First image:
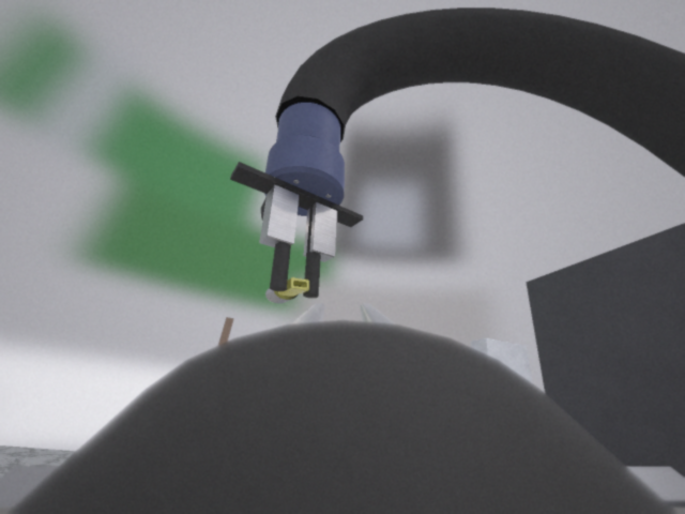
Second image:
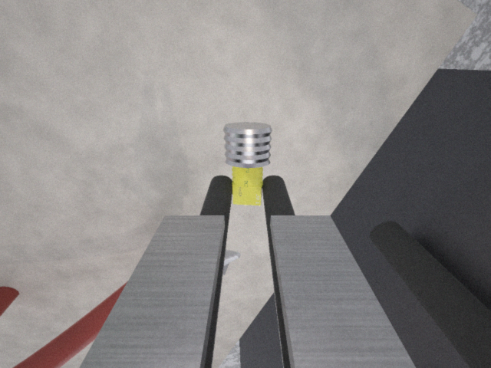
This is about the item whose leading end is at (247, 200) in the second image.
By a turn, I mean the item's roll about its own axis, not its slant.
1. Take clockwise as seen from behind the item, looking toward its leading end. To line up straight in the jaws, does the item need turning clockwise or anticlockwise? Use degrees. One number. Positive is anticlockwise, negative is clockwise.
+4.9

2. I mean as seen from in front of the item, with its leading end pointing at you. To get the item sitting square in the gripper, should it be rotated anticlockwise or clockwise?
Clockwise
